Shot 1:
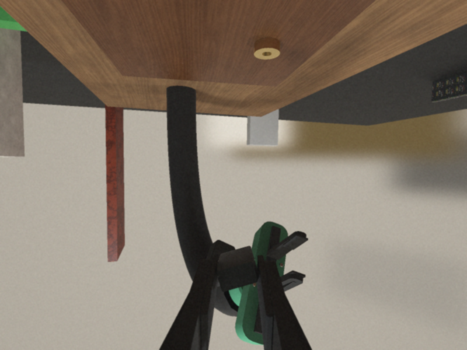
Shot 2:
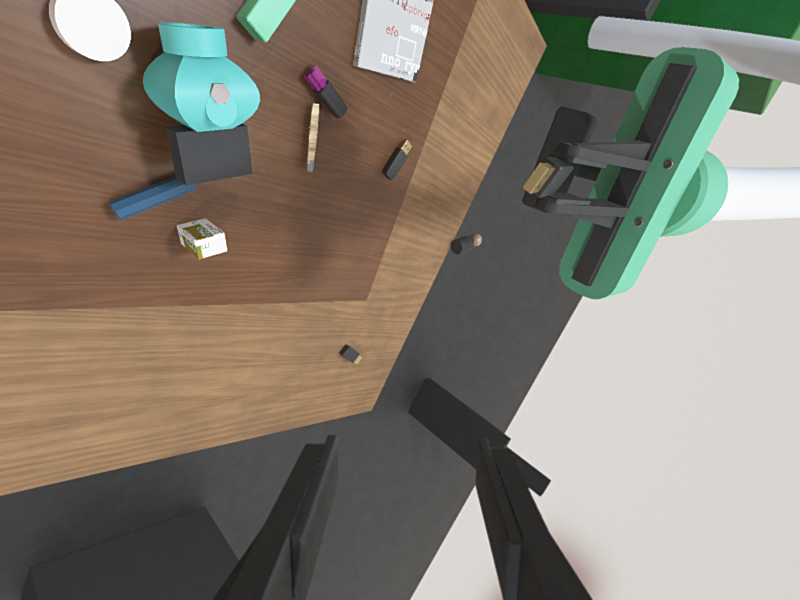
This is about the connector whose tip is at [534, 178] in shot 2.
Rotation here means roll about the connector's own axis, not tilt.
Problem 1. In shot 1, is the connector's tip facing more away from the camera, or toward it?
Away
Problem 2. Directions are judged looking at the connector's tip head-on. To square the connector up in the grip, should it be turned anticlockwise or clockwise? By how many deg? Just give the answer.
Anticlockwise, 16.6°
